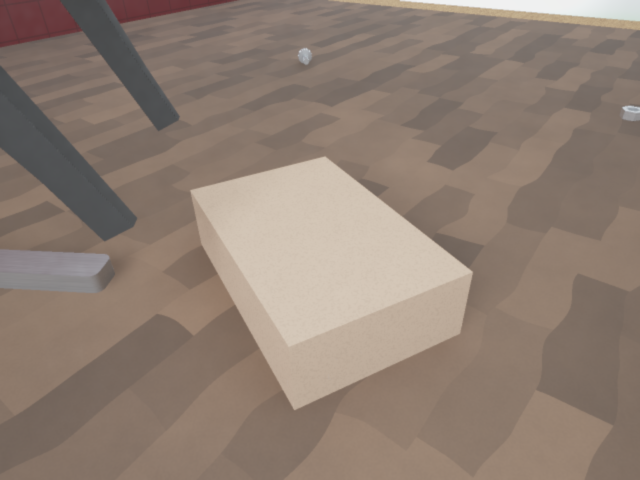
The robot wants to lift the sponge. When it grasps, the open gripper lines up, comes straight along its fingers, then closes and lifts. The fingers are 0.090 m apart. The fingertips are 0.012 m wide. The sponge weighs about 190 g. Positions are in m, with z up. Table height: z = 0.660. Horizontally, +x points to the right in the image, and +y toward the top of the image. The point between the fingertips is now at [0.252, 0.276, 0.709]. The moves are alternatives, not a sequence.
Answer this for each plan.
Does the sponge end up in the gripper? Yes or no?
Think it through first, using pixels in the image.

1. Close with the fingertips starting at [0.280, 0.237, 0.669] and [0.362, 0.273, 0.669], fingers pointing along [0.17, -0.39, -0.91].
Open fingertips: [213, 299] and [406, 243]
Their height above the table: 0.009 m
Way in: clear.
The fingers overlap it by 0.027 m from their tips.
Width at the pads: 0.071 m
Once gripped, the pads press on it head-on.
Weight: about 190 g
Center of mass: [313, 255]
The pads can hold that.
Answer: Yes

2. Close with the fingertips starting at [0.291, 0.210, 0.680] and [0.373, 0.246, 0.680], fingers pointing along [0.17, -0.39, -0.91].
Open fingertips: [225, 328] and [446, 258]
Their height above the table: 0.020 m
Way in: clear.
The fingers overlap it by 0.014 m from their tips.
Width at the pads: 0.070 m
Once gripped, the pads press on it head-on.
Weight: about 190 g
Center of mass: [313, 255]
The pads can hold that.
Answer: Yes

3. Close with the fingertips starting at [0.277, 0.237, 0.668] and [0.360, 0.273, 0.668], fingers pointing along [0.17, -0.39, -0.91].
Open fingertips: [207, 301] and [401, 244]
Their height above the table: 0.008 m
Way in: clear.
The fingers overlap it by 0.027 m from their tips.
Width at the pads: 0.071 m
Once gripped, the pads press on it head-on.
Weight: about 190 g
Center of mass: [313, 255]
The pads can hold that.
Answer: Yes
